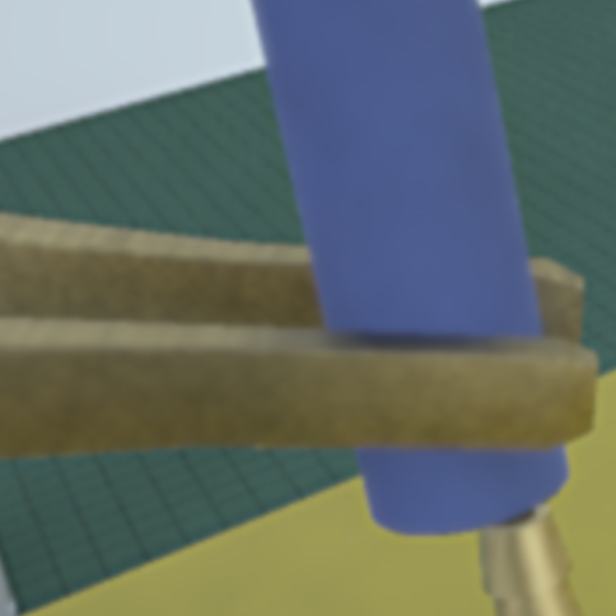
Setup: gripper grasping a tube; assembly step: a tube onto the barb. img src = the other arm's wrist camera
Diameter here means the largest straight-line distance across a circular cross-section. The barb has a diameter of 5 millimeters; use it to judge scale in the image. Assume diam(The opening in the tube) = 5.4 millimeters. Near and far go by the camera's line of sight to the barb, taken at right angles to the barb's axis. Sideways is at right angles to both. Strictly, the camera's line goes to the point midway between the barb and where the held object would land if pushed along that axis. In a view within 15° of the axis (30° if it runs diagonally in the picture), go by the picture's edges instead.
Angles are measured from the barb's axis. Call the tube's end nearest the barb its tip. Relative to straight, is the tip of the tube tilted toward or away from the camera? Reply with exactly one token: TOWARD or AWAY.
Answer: TOWARD
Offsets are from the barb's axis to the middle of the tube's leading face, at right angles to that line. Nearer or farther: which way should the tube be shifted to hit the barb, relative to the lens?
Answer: Farther
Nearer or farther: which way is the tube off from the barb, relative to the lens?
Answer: Nearer
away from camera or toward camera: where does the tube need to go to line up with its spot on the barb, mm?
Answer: away from camera, 1 mm
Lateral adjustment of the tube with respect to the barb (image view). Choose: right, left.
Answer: Right
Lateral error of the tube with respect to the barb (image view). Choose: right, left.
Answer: Left
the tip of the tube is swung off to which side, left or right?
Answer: left
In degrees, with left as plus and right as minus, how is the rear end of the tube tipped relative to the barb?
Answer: -2°
